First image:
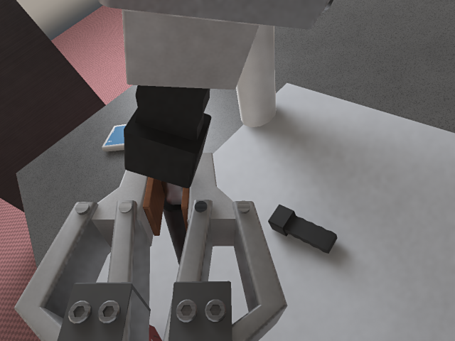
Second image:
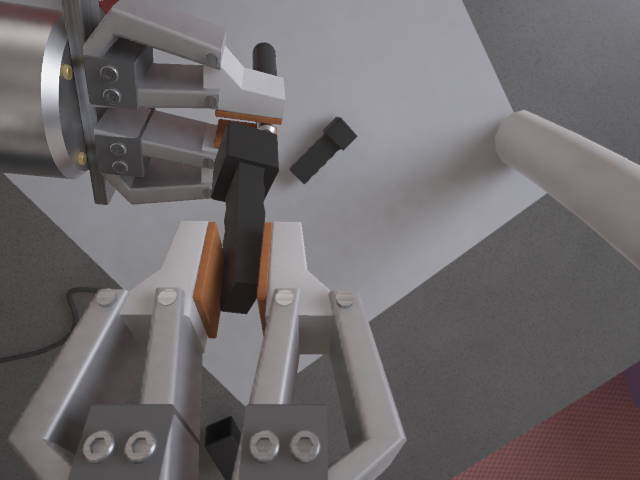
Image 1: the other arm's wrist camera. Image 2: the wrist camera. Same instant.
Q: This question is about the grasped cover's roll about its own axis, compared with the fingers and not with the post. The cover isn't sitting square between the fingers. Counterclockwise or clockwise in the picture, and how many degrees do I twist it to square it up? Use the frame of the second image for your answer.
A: Counterclockwise, 23°

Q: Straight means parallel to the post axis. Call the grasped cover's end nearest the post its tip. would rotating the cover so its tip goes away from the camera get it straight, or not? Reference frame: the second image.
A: yes

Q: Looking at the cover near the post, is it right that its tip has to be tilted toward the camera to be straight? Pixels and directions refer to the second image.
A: No

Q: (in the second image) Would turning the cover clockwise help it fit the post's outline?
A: No.

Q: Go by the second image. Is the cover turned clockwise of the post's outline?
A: Yes.

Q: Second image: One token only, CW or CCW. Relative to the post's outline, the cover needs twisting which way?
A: CCW

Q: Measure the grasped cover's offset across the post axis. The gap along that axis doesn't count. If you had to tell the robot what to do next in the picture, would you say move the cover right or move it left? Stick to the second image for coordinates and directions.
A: I'd say move it right.

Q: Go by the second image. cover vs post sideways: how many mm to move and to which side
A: 8.2 mm, right
